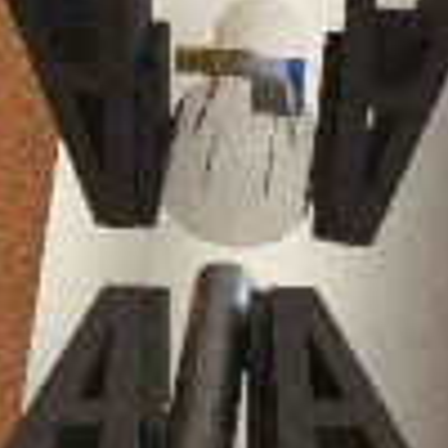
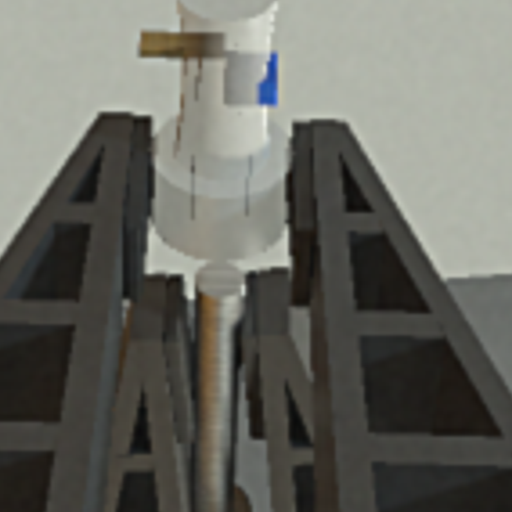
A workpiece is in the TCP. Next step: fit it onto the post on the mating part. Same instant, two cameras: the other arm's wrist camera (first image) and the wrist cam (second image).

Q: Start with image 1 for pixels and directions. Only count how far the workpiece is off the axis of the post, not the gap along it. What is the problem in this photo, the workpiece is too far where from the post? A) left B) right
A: A
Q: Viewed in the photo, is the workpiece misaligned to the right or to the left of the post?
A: Left
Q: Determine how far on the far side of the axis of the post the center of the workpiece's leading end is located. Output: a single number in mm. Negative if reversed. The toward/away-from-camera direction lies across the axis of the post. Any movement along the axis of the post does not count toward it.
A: -2.6
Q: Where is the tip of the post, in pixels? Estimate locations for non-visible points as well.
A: (225, 286)
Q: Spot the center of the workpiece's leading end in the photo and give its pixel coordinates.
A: (235, 186)
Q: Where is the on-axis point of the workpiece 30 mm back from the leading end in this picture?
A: (261, 35)
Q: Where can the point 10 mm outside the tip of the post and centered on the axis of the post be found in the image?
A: (235, 223)
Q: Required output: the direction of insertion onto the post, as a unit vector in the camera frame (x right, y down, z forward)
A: [-0.09, 0.47, -0.88]
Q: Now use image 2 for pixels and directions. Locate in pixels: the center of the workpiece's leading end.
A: (219, 214)
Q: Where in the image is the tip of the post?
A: (219, 279)
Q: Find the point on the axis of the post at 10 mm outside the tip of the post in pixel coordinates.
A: (222, 215)
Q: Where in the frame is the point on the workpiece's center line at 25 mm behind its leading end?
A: (225, 34)
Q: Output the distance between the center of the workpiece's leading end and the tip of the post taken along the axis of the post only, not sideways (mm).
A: 12.6 mm
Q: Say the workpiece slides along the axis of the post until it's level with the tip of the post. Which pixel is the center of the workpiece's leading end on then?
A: (216, 295)
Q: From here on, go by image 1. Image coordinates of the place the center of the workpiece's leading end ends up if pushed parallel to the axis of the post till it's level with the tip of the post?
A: (222, 263)
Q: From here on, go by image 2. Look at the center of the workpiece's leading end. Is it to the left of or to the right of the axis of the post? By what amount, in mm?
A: Left, 0.3 mm
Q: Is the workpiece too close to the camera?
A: Yes.
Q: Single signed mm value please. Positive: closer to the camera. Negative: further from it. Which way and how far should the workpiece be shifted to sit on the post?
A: -2.7
